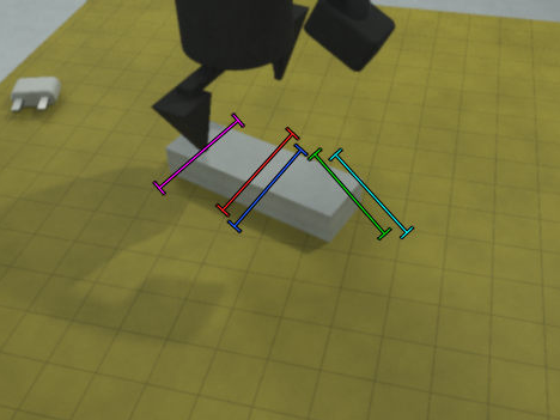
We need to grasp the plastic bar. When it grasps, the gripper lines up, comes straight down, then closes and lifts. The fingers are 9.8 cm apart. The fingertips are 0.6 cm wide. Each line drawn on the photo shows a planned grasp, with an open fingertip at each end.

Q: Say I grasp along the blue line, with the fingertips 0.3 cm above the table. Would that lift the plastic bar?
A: Yes.
